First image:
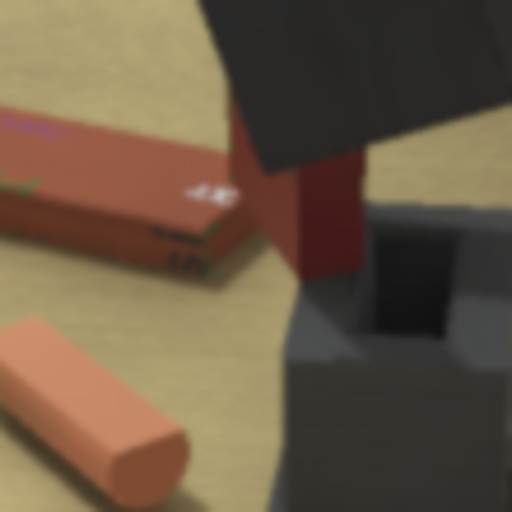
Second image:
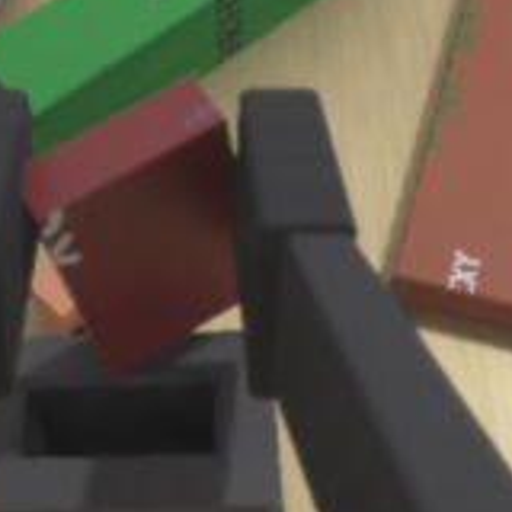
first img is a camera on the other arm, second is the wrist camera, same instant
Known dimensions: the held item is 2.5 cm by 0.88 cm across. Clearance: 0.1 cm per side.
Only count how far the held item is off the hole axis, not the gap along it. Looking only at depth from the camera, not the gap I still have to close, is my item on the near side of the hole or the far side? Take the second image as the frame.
It's on the far side.

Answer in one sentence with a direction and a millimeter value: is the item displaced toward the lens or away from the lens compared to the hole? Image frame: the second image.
It is displaced 13.6 mm away from the lens.

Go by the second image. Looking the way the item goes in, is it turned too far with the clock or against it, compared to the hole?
Against it

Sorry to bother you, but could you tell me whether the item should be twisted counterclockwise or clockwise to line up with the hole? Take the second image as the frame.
Clockwise

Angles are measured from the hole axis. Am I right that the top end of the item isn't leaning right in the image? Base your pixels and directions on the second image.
Yes

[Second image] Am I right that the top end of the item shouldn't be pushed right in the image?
No

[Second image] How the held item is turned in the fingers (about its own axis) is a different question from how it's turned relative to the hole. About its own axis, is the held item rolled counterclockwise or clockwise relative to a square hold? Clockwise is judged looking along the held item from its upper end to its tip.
counterclockwise
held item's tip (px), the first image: [294, 223]
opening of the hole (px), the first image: [408, 278]
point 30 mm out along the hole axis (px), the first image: [412, 50]
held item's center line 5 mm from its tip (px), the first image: [294, 189]
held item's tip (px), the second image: [174, 311]
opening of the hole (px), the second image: [117, 416]
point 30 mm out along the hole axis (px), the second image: [92, 301]
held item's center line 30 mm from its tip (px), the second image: [131, 188]
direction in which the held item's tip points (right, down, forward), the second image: [0.19, 0.60, 0.78]
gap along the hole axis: 0.0028 m
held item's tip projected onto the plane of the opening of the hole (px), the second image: [175, 321]
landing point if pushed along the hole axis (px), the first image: [295, 242]
